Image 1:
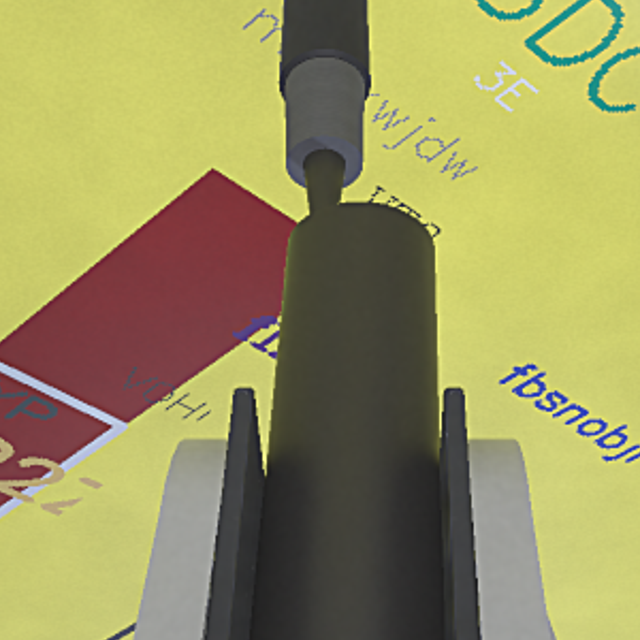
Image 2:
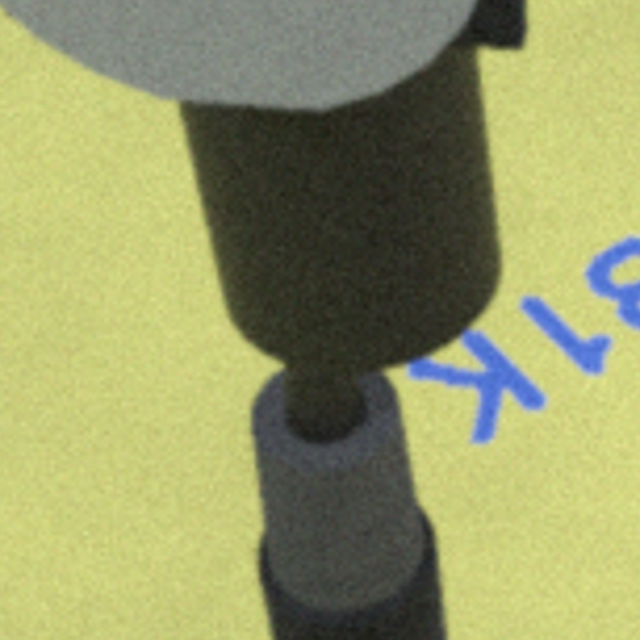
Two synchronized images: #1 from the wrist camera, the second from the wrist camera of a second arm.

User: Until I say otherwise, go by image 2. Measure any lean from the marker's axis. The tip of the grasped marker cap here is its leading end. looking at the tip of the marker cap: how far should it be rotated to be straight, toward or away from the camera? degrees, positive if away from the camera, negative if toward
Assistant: +3°
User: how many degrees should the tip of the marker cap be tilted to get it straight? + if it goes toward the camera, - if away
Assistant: -3°
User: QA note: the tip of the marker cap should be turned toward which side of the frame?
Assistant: Left
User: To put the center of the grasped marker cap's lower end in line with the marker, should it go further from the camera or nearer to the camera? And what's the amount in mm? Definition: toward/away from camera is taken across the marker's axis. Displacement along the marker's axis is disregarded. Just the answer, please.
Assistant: further, 4.8 mm
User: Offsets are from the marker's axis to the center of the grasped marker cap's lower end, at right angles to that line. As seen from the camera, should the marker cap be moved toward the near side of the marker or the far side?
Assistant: far
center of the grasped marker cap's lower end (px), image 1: x=361, y=248
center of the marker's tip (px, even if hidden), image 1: x=324, y=222
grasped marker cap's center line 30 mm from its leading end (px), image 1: x=350, y=564
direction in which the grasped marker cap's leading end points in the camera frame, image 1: [0.01, -0.66, 0.75]
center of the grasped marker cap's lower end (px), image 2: x=363, y=275
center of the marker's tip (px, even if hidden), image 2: x=309, y=311
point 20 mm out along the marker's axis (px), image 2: x=265, y=32
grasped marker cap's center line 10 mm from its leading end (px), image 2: x=337, y=124
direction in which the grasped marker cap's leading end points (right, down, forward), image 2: [0.02, 0.72, 0.70]
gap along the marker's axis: 7.5 mm
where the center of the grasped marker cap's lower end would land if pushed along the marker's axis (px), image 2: x=376, y=371
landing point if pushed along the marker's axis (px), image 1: x=359, y=191
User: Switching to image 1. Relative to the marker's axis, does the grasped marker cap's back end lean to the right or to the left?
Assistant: left
